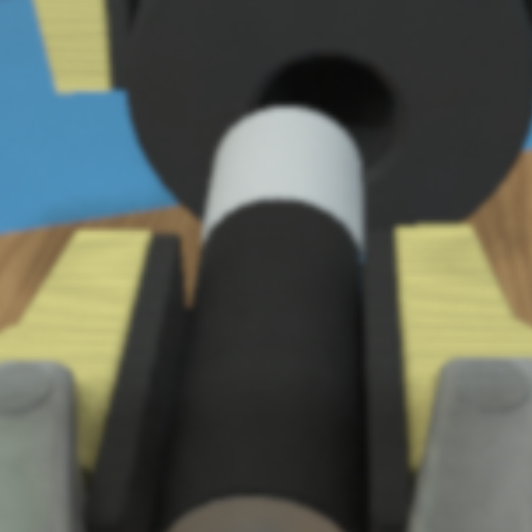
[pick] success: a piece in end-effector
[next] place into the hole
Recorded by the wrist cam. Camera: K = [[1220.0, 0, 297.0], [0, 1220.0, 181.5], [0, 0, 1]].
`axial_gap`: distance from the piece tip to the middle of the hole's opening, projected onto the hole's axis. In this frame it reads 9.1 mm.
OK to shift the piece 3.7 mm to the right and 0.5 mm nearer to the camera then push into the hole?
Yes. It's already straight, so go ahead.
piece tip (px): (288, 171)
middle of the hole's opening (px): (327, 124)
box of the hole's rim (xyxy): [255, 60, 398, 185]
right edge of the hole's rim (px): (398, 128)
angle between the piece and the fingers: 0 deg
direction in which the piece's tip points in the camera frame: [0.03, -0.51, 0.86]
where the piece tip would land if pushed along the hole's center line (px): (291, 127)
